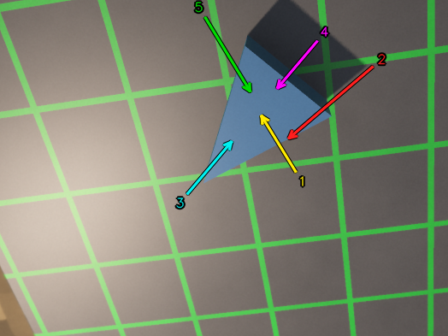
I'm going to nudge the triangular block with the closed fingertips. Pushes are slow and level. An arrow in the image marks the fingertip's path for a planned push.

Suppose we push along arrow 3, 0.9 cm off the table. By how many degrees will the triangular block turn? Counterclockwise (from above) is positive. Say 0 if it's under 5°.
0
